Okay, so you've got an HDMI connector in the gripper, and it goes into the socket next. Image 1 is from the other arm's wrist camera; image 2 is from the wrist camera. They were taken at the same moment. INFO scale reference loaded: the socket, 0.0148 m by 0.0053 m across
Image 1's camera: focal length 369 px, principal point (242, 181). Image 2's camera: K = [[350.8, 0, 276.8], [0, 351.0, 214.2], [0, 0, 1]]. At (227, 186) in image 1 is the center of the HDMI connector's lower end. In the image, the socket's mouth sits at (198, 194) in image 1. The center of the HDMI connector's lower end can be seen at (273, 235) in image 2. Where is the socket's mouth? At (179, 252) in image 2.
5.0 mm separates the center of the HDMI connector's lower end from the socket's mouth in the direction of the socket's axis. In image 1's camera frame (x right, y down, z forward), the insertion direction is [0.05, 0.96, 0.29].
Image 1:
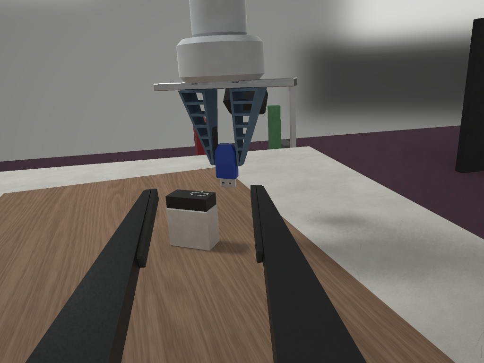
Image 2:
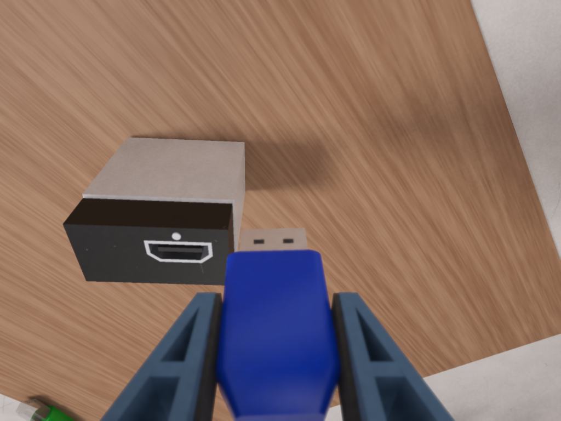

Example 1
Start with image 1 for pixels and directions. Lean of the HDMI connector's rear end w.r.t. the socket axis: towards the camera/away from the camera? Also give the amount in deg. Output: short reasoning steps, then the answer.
If it were straight, the HDMI connector would be seen about 73° from end-on
It's seen about 69° from end-on
Its rear end leans 73 - 69 = 4° towards the camera, so its leading end points away from the camera
Answer: 4 degrees towards
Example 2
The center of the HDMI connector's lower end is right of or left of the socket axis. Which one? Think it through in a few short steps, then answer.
Leading end at (227, 186), socket at (198, 194)
Gap along the axis ≈ 5.0 mm
Pushed straight in, it lands at (228, 192)
Its miss has a component of 29.3 px right
Scale that way ≈ 1.14 px/mm
Offset = 29.3 / 1.14 = 25.7 mm
Answer: right
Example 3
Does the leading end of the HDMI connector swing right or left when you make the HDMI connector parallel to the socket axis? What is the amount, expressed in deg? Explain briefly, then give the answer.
Leading end at (227, 186)
30 mm back along its center line: (226, 153)
If it were straight, that would be at (225, 153)
The difference has a component of 0.5 px right
At about 1.17 px/mm, that's 0.5 / 1.17 = 0.4 mm
Its rear end leans asin(0.4 / 30) = 1° that way, so its leading end points left
Answer: 1 degree right
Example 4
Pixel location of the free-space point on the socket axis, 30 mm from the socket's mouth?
(196, 160)
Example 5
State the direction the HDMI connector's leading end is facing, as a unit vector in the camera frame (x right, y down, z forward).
[0.03, 0.94, 0.34]
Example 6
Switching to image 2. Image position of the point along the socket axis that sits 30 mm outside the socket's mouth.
(143, 364)
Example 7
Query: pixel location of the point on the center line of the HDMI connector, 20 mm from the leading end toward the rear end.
(276, 311)
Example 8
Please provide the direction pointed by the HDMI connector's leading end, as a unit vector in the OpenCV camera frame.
[-0.04, -0.64, 0.77]
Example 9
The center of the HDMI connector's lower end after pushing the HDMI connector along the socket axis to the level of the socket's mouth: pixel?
(273, 221)
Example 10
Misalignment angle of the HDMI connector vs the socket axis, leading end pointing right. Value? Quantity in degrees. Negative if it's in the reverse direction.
-3
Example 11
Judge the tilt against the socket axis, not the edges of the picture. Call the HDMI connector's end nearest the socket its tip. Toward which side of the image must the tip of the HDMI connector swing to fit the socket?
Right
